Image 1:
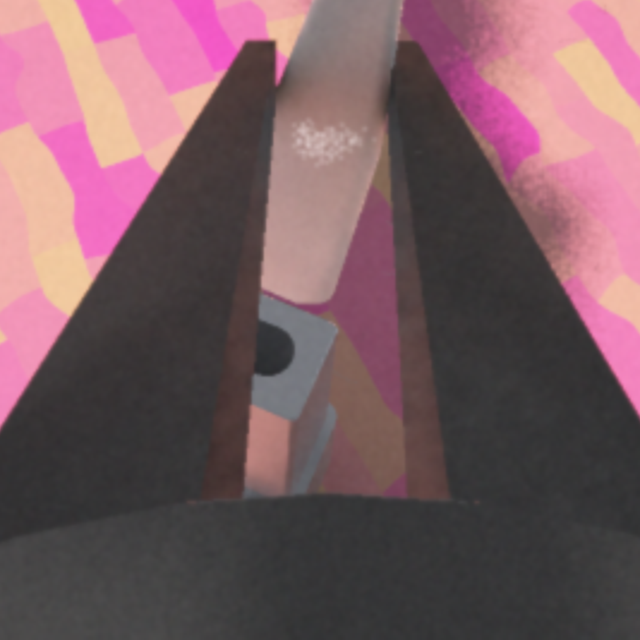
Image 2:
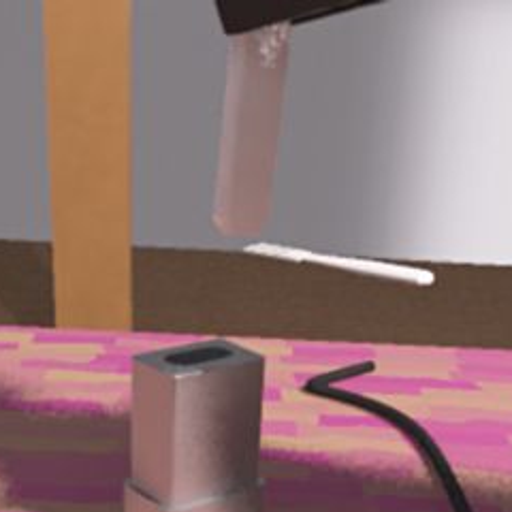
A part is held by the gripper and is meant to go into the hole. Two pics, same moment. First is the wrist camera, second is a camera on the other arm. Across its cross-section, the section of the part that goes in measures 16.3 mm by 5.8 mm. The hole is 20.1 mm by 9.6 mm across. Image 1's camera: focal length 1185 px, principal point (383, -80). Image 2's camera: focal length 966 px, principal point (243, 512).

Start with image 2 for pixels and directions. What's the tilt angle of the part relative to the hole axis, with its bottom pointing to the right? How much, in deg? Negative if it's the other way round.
-4
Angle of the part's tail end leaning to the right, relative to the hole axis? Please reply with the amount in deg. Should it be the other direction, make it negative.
4
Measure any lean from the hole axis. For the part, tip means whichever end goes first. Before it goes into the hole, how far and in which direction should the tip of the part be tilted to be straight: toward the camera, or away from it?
5° away from the camera
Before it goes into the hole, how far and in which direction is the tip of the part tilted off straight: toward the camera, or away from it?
5° toward the camera
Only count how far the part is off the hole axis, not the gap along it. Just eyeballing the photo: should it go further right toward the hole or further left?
It should go further left.
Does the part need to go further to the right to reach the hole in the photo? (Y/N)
N
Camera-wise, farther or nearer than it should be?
Farther
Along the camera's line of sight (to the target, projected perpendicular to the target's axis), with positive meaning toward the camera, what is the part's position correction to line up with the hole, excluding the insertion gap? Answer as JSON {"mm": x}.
{"mm": 2.4}
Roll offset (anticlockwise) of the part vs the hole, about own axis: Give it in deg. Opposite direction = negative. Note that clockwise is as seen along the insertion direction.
2
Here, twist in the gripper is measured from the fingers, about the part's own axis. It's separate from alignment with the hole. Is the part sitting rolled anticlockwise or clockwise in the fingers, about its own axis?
clockwise
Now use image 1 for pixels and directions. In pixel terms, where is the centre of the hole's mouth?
(241, 339)
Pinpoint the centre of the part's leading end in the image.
(281, 285)
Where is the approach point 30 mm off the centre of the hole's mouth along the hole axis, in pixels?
(242, 248)
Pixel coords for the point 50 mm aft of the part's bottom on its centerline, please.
(334, 92)
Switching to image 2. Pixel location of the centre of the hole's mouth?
(199, 355)
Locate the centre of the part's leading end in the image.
(239, 235)
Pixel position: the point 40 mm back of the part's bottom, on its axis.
(259, 57)
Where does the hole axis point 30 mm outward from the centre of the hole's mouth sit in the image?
(202, 237)
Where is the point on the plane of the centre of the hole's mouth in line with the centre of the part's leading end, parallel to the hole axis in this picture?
(233, 354)
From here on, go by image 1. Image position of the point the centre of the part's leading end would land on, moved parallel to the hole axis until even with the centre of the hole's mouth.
(275, 376)
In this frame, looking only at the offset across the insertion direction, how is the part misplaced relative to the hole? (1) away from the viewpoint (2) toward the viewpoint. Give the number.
2
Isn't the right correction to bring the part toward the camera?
No
